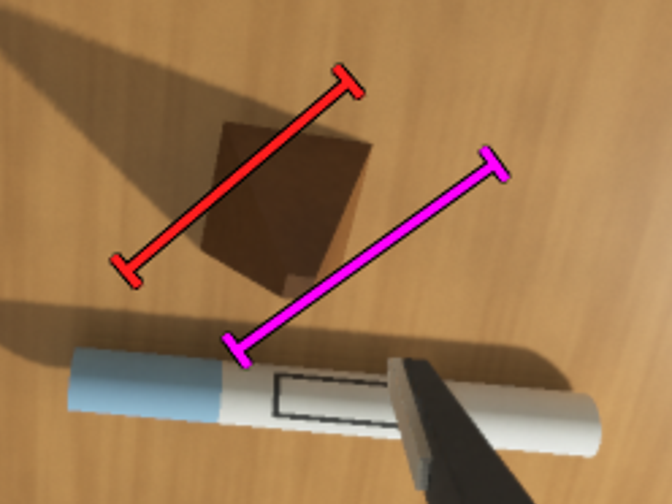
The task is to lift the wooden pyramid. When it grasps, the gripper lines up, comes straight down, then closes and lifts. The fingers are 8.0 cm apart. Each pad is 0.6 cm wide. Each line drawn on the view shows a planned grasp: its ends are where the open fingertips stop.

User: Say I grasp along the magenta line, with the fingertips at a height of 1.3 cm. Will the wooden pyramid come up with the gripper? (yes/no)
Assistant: no
